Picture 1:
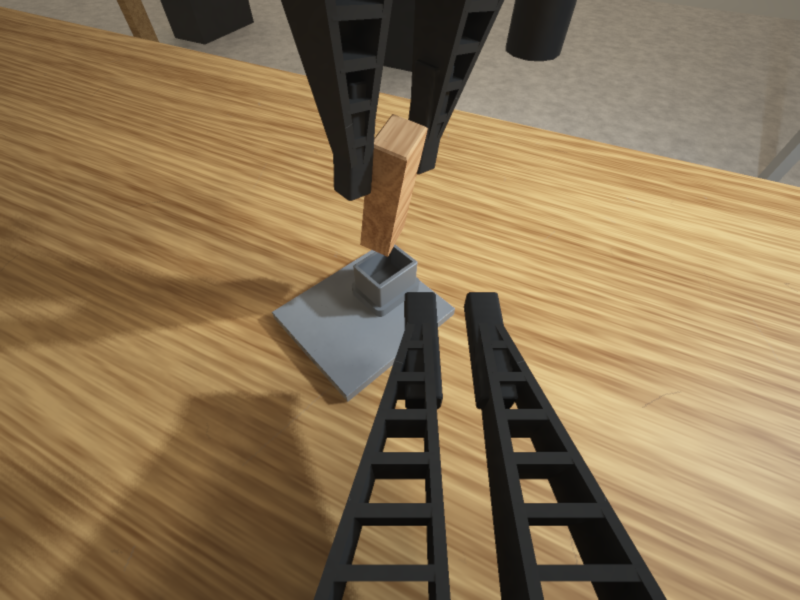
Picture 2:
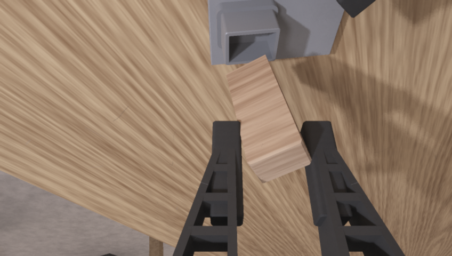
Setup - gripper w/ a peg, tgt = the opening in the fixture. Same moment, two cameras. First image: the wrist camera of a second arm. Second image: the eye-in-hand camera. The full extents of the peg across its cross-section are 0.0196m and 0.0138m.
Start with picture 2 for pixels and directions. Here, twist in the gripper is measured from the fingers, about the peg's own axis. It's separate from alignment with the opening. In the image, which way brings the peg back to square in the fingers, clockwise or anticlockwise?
clockwise

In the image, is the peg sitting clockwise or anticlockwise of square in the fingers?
anticlockwise
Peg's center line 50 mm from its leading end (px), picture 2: x=277, y=153

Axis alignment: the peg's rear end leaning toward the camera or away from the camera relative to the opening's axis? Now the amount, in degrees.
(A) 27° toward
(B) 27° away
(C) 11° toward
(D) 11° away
C
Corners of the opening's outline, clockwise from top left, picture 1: x=357, y=265, x=391, y=244, x=413, y=261, x=379, y=284

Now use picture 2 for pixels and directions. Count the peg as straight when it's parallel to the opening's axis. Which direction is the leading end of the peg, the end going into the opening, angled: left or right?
left

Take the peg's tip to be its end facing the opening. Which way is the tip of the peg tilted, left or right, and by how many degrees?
Left, 3 degrees
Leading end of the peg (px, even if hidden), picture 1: x=382, y=236
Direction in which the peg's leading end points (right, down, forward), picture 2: [-0.13, -0.67, 0.73]
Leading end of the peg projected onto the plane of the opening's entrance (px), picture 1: x=383, y=256

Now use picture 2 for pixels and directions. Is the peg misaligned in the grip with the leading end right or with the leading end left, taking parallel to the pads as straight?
Left
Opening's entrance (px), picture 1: x=385, y=263

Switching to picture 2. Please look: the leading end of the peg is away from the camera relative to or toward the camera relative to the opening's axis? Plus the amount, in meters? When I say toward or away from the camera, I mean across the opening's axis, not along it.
Away, 0.004 m

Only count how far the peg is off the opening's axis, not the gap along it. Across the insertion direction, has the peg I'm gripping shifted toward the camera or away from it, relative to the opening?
It has shifted away from the camera.
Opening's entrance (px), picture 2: x=251, y=48
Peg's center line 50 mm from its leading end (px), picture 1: x=397, y=147
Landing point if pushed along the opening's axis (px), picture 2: x=246, y=55

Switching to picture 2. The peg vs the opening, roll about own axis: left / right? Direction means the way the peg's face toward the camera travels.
Left

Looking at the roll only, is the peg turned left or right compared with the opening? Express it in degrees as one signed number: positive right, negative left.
-25

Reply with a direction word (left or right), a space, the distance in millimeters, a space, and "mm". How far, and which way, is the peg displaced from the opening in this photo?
left 3 mm

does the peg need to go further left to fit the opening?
no
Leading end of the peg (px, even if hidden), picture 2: x=251, y=74
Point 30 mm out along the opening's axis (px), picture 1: x=384, y=214

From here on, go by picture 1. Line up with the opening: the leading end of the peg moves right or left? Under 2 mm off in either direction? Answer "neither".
neither

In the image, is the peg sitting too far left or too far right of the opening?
Left

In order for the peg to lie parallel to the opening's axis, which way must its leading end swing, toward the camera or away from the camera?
Toward

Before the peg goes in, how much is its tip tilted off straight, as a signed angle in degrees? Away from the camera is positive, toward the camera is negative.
+9°
